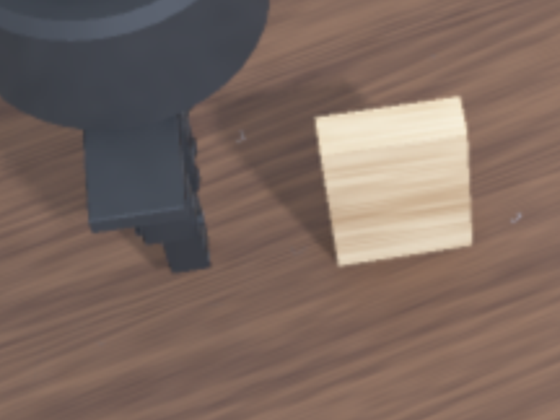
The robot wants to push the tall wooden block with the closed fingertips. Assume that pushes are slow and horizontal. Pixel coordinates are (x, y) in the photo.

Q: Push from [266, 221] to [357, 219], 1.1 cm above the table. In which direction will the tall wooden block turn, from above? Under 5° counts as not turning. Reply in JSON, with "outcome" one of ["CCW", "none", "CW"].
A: {"outcome": "none"}
